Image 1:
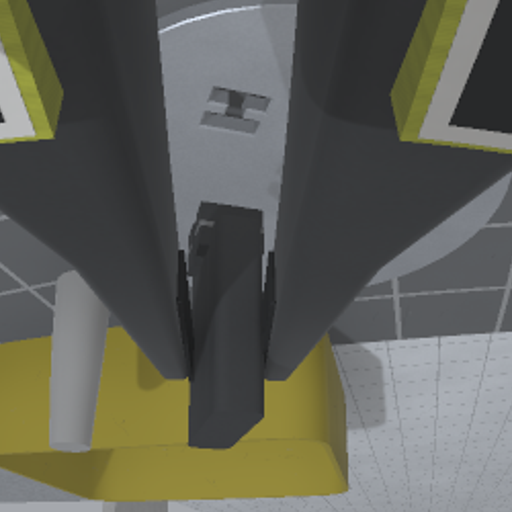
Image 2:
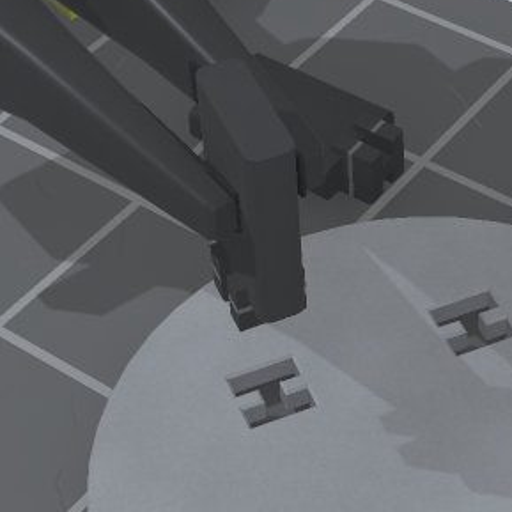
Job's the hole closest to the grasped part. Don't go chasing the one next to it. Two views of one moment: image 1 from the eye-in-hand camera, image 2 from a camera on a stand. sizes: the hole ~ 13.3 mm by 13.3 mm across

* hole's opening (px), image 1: (235, 113)
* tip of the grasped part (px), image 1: (224, 221)
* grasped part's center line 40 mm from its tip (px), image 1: (223, 402)
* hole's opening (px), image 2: (272, 390)
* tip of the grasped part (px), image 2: (260, 297)
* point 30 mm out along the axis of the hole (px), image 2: (262, 282)
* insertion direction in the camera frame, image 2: [-0.01, 0.79, 0.61]
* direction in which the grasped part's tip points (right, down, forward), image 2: [-0.01, 0.79, 0.61]
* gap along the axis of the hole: 29.7 mm
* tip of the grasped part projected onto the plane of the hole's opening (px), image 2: (269, 405)
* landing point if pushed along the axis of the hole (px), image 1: (225, 120)

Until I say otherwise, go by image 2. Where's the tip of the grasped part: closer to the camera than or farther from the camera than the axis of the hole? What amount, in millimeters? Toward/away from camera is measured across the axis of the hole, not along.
closer, 3.6 mm

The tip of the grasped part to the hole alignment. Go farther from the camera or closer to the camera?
farther

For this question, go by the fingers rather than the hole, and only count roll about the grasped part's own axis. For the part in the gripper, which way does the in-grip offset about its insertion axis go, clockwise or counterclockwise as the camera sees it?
clockwise

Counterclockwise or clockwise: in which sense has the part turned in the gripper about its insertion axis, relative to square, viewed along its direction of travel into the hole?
Clockwise

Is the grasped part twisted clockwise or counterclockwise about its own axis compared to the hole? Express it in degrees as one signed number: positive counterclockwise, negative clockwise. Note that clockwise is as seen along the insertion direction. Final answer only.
1

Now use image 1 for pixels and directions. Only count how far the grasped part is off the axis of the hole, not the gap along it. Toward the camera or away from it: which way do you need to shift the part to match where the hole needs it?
Toward
